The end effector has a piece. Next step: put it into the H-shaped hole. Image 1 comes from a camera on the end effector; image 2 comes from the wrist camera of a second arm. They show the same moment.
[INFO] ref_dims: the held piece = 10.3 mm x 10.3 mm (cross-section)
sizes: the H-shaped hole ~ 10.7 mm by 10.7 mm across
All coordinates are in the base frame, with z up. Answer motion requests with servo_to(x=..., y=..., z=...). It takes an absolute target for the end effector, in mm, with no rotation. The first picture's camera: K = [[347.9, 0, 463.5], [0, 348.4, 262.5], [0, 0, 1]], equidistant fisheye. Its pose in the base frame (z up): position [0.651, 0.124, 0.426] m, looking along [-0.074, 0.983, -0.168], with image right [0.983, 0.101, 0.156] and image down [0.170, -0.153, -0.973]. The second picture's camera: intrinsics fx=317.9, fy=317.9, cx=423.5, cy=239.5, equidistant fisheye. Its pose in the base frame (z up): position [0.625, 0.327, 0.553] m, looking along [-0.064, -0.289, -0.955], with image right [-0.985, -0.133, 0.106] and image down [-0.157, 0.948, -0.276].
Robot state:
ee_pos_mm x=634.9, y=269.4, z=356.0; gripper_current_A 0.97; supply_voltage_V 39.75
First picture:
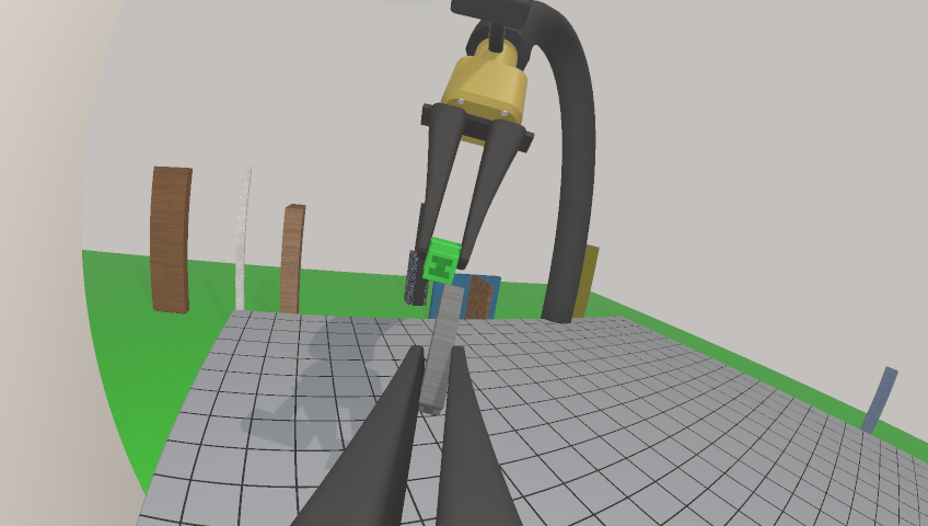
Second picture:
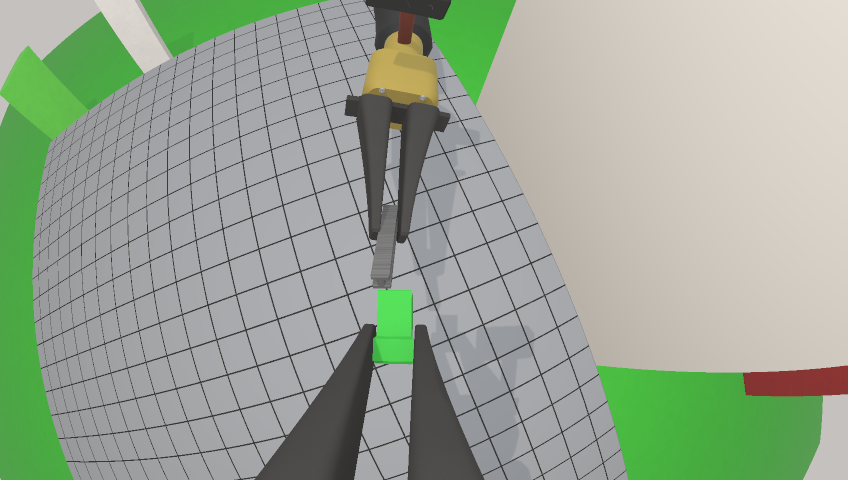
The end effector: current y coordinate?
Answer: 269.4 mm

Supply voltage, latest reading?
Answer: 39.75 V

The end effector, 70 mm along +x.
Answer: servo_to(x=704.9, y=269.4, z=356.0)
